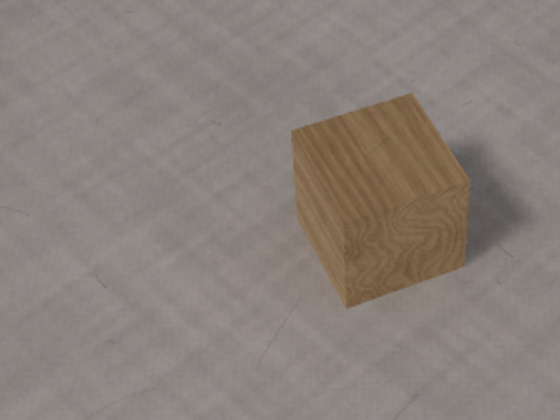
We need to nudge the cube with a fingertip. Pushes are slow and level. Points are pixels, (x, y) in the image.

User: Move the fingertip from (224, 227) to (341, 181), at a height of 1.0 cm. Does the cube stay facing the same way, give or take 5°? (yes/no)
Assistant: no
